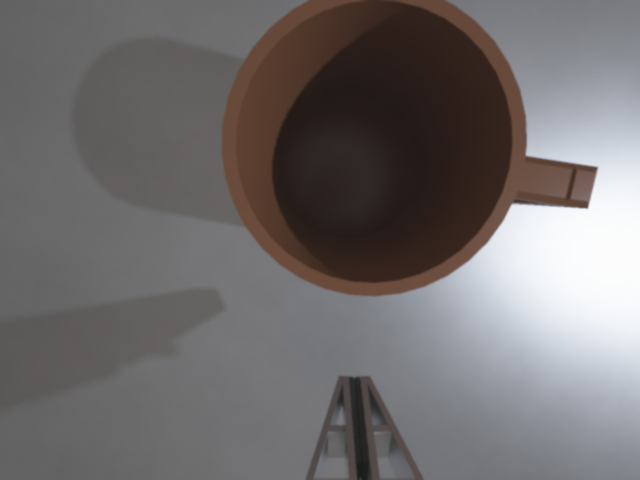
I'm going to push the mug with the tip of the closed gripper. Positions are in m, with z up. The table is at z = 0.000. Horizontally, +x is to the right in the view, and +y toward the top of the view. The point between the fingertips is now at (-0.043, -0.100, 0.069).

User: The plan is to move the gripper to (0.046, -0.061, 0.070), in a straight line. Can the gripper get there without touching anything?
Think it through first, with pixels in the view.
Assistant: Path of the gripper's tip: (353, 387) to (638, 270)
Height above the table: 0.069 m to 0.070 m
Nothing is in the way.
Answer: Yes.

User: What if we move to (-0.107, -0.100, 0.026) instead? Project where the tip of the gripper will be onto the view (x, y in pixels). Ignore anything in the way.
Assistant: (203, 336)

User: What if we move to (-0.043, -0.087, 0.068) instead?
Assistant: (353, 349)
